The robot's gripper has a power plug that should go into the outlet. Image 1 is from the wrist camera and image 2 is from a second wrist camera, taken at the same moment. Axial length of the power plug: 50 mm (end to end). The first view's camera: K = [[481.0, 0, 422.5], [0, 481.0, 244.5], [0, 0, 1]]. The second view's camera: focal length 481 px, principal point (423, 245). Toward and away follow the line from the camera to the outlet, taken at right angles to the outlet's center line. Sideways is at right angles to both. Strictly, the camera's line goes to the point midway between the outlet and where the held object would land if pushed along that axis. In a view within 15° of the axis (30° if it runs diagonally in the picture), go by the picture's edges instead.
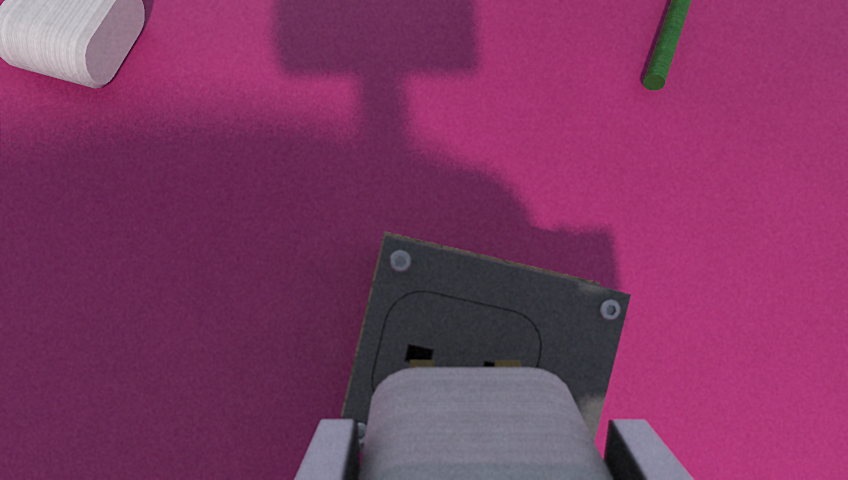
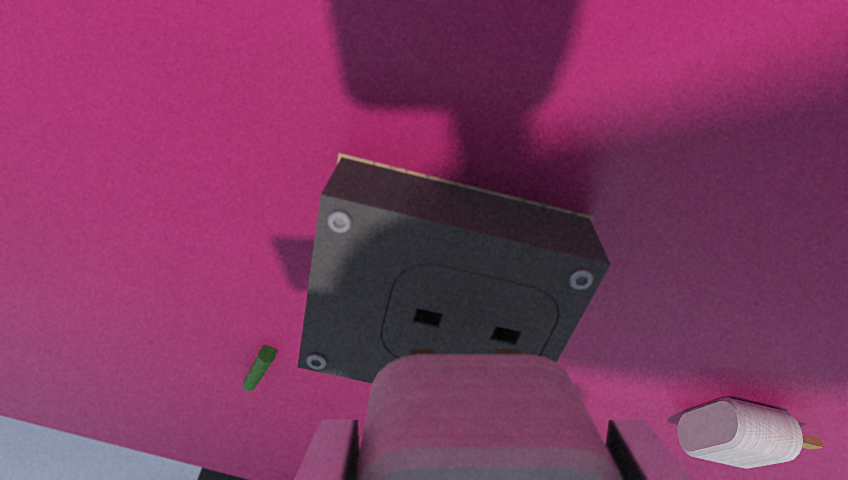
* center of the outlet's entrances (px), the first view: (457, 364)

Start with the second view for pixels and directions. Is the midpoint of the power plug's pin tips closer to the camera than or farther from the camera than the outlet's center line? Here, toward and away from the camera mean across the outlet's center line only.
farther
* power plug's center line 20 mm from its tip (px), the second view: (472, 402)
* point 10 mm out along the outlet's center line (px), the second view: (467, 353)
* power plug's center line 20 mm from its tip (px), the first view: (471, 414)

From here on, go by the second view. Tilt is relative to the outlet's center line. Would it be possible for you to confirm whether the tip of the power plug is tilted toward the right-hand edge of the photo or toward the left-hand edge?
It is tilted toward the left-hand edge.

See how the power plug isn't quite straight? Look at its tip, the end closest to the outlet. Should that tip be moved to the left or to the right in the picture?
Right
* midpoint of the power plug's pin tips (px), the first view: (464, 365)
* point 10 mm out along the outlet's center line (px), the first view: (462, 375)

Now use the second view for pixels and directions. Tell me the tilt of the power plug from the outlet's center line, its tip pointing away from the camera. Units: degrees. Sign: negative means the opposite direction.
14.8
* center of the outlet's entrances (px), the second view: (467, 327)
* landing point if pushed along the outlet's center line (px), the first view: (459, 356)
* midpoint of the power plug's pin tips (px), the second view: (464, 355)

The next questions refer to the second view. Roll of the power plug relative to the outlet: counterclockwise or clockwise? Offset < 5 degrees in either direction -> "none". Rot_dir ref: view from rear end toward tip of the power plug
counterclockwise

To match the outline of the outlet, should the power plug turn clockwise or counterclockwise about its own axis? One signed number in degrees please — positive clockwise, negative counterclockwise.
13.9
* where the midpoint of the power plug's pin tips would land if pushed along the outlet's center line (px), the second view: (464, 332)

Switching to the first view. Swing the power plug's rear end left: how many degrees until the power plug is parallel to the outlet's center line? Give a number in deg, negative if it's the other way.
-10.1

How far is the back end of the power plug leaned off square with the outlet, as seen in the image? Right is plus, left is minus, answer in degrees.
-10.1°

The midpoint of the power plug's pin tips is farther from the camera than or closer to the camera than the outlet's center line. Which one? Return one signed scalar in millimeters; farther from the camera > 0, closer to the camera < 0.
-1.5

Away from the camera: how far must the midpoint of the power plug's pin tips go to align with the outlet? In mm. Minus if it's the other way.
1.5
